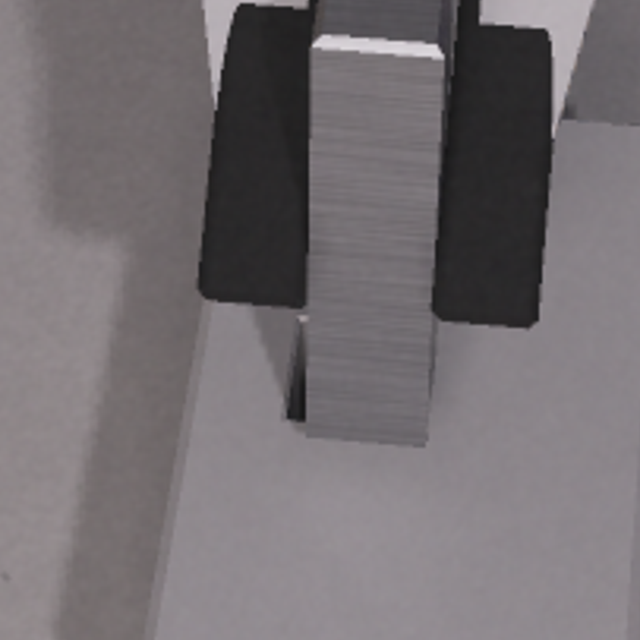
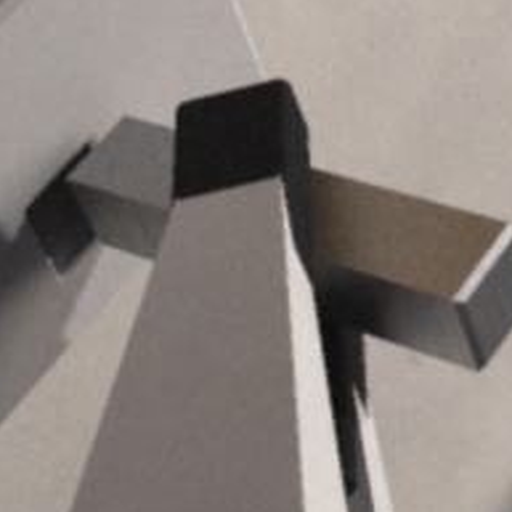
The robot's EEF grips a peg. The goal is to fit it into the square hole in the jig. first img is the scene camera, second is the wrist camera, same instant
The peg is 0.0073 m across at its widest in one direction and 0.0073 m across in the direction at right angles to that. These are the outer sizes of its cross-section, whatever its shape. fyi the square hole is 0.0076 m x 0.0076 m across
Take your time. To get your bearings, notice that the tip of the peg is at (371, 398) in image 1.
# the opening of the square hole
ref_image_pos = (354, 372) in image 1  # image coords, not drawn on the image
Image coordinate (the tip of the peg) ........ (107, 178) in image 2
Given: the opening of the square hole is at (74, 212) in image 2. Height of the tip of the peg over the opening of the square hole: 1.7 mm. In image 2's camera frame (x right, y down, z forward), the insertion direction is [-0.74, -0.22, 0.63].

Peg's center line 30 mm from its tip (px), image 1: (382, 73)

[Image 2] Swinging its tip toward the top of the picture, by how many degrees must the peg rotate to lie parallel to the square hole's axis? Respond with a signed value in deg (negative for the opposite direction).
0
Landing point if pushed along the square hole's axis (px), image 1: (371, 415)
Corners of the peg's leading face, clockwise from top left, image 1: (326, 353), (427, 361), (417, 445), (314, 436)

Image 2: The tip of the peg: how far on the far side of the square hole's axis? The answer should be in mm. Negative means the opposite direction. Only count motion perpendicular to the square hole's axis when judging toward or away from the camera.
1
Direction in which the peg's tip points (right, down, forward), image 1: [-0.05, 0.74, 0.67]
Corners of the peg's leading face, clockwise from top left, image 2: (117, 122), (145, 179), (97, 233), (68, 177)
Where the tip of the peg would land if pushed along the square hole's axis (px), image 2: (92, 173)

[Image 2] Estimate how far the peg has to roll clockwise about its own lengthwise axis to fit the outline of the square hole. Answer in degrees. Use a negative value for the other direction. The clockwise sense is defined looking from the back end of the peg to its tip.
0

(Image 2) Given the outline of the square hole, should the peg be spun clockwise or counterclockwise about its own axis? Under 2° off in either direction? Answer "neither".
neither

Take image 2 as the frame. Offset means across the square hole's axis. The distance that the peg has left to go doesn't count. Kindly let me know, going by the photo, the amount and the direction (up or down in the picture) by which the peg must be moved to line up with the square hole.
Down, 3 mm

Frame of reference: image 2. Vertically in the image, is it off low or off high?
High
